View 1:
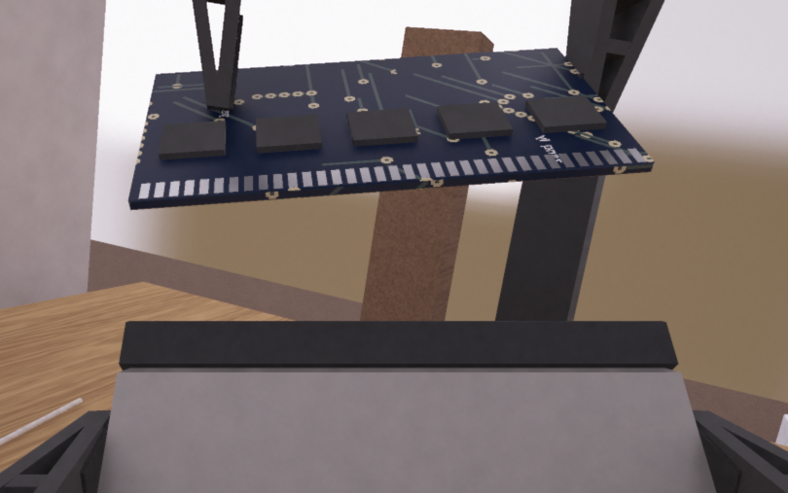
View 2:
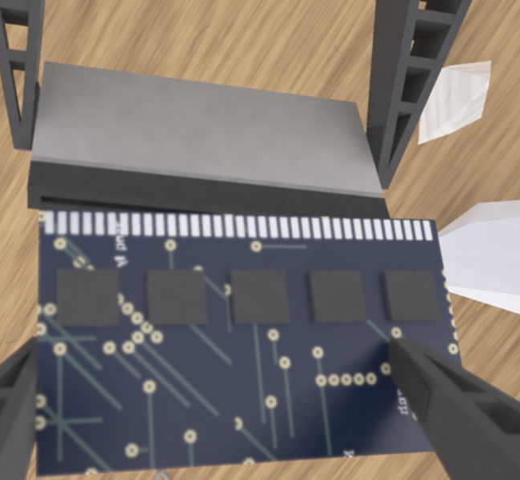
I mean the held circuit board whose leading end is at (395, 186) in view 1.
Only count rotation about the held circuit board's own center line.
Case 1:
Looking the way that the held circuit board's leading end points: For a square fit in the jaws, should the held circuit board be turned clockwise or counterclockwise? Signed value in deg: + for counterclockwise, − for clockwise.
12
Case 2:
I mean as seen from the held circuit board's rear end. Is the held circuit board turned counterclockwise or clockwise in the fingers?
clockwise
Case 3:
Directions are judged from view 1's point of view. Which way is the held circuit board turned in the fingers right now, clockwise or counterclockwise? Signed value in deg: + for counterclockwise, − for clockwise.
12
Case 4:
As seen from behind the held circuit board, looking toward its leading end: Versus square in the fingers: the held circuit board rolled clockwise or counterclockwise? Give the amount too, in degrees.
12 degrees clockwise
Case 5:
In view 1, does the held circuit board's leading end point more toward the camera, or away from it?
toward
